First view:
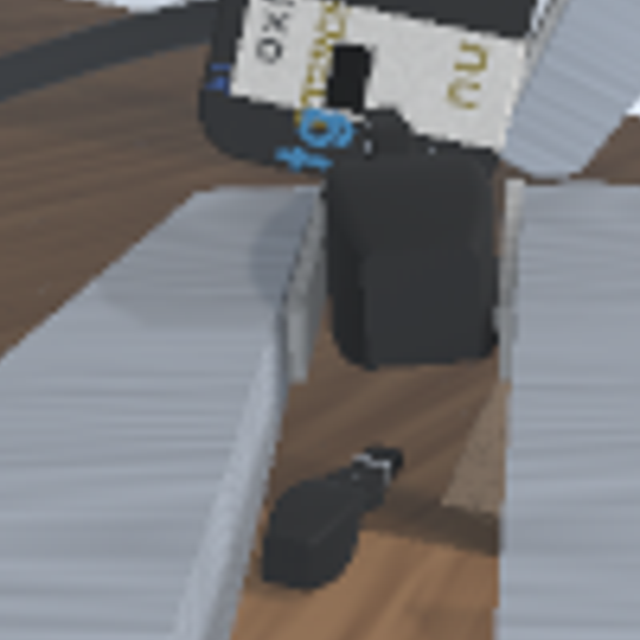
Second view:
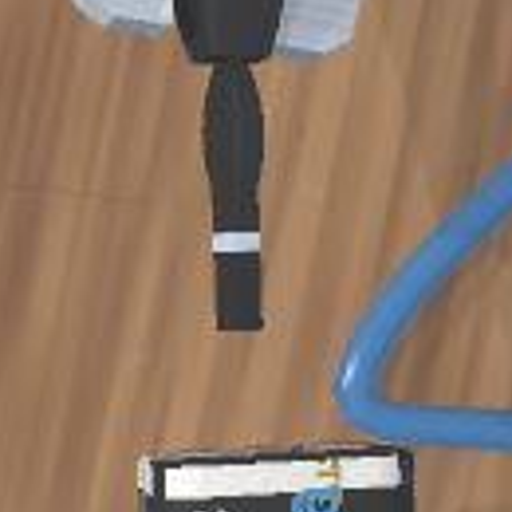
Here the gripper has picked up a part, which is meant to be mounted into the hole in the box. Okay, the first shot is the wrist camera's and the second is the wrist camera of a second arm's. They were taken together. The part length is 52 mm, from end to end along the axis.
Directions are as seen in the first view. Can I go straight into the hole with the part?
No. Tilt the part's back end 4 degrees down in the image, pivoting on its tip. Turn it 16 degrees clockwise, as seen from its back end. Move the part 2.3 mm left and 2.0 mm up in the image. Then guide it straight in.
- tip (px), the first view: (382, 139)
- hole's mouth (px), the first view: (348, 77)
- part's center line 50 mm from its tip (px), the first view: (421, 299)
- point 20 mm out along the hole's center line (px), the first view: (350, 140)
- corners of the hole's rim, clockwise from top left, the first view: (336, 42), (374, 50), (360, 113), (322, 105)
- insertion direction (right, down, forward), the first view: [-0.07, -0.16, 0.98]
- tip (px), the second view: (239, 330)
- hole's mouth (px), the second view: (275, 449)
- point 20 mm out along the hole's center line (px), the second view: (265, 245)
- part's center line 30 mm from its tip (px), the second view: (228, 19)
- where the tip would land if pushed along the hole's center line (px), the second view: (245, 450)
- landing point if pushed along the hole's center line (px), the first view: (379, 102)
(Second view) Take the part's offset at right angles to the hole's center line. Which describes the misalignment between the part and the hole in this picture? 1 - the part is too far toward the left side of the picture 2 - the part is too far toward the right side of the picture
1
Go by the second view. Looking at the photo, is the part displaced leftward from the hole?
Yes
